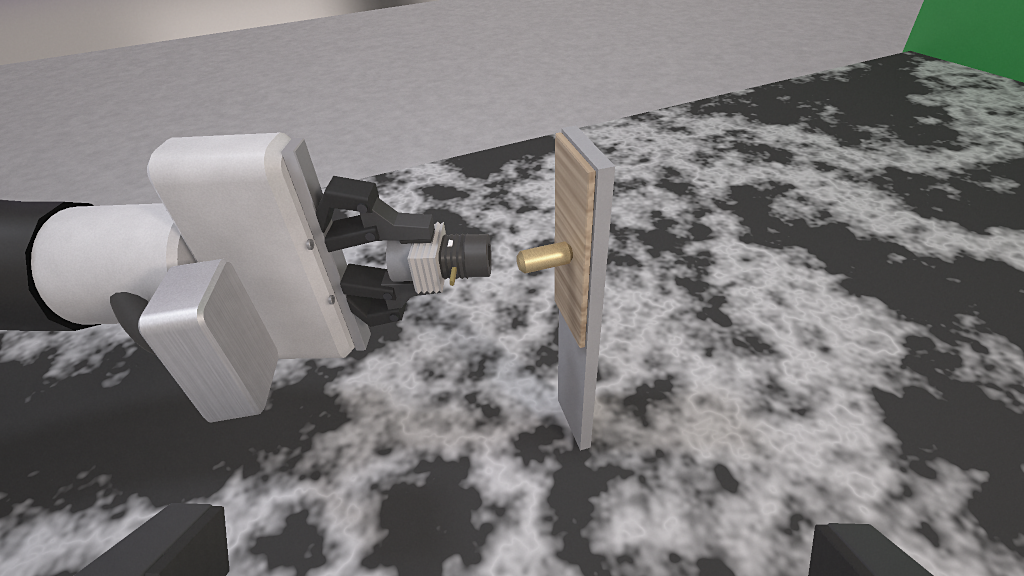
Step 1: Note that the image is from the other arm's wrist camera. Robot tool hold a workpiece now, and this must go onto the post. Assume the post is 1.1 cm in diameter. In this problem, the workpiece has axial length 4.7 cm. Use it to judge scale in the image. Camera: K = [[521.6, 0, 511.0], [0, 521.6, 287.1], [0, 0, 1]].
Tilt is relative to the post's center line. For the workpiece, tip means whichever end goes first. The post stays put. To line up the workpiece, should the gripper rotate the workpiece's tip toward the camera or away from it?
Rotate the tip 15° away from the camera.

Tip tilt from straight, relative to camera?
15° toward the camera.

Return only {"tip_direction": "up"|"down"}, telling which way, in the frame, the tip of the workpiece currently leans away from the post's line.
{"tip_direction": "down"}

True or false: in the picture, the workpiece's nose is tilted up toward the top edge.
False

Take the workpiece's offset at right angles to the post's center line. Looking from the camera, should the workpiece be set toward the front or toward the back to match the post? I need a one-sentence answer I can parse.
It should be set toward the front.

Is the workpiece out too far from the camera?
Yes

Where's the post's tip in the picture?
[518, 263]

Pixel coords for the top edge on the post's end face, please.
[516, 255]

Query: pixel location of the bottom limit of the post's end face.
[519, 270]

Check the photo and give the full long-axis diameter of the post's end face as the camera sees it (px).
15

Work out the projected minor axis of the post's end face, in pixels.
3

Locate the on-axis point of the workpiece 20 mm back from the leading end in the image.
[448, 256]

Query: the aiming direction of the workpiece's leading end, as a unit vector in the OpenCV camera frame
[1.00, -0.03, -0.07]

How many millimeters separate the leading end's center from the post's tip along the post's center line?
12 mm

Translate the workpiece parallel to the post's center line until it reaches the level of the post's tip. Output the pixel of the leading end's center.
[512, 250]
